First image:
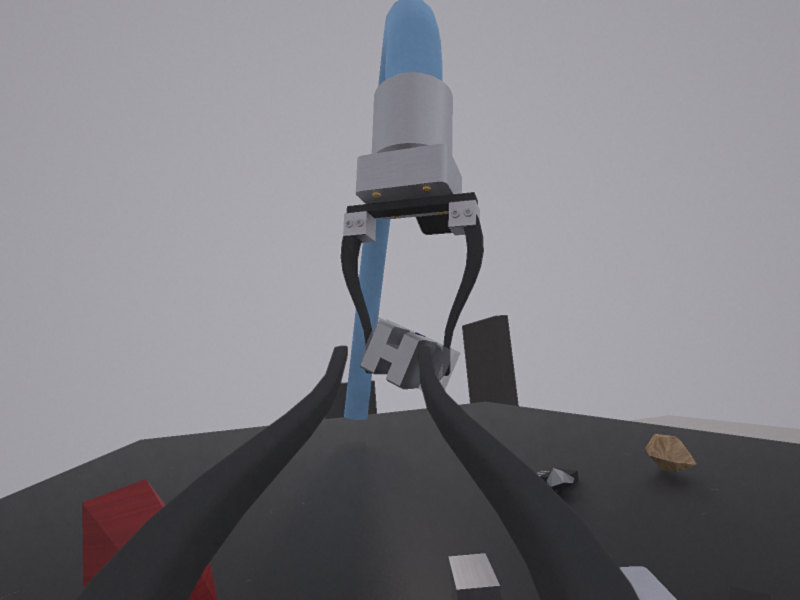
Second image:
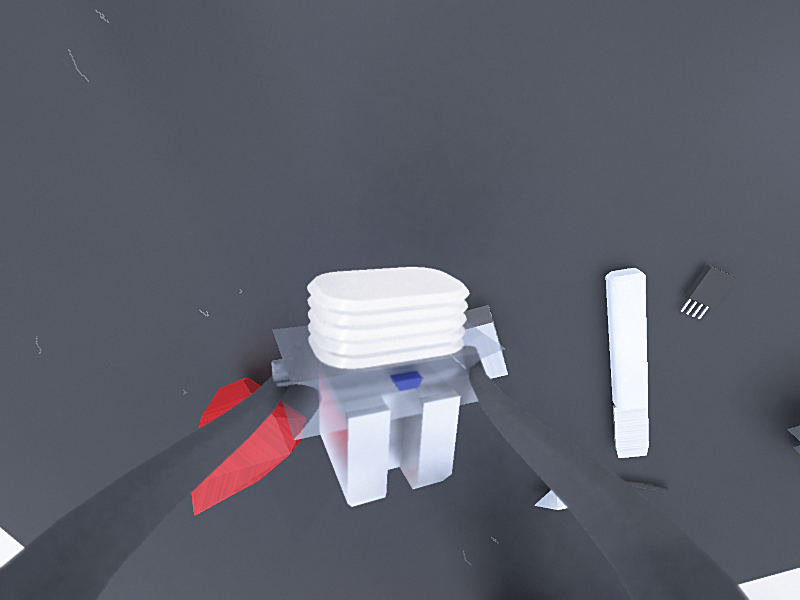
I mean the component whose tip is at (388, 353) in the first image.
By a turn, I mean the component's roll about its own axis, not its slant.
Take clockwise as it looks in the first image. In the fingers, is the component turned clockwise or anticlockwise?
Clockwise
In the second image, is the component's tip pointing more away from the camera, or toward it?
Away
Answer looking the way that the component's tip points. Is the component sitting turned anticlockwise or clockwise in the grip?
Anticlockwise
